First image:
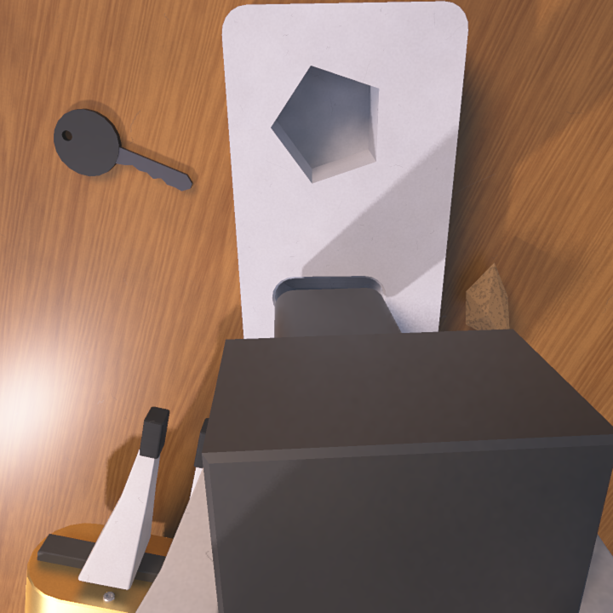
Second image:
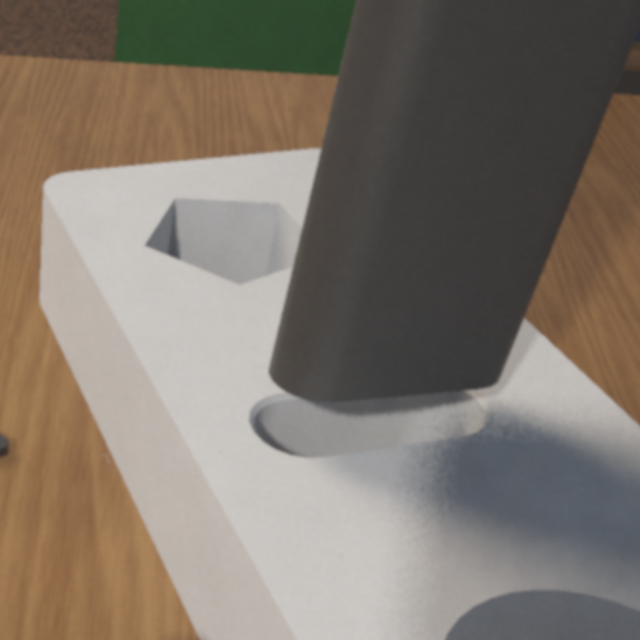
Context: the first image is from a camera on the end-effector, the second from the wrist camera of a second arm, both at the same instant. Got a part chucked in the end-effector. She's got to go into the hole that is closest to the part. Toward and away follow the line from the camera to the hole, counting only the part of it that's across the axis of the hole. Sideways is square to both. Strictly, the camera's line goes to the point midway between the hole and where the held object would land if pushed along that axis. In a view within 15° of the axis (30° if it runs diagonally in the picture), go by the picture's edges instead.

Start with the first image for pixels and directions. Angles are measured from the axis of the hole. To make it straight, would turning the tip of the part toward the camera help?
Yes

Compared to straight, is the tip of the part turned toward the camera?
No

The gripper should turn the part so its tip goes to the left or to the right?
So the tip goes to the right.

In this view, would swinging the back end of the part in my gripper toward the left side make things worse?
No
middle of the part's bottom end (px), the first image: [329, 307]
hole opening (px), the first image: [329, 297]
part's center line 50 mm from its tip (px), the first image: [346, 372]
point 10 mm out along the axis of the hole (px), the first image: [329, 308]
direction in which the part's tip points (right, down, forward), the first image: [-0.05, -0.36, 0.93]
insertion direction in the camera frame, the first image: [0.01, -0.42, 0.91]
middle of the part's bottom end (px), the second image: [385, 371]
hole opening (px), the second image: [372, 413]
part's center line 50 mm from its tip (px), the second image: [485, 58]
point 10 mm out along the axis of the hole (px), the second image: [386, 365]
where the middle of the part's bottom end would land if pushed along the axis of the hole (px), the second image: [372, 414]
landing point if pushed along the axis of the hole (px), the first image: [329, 298]
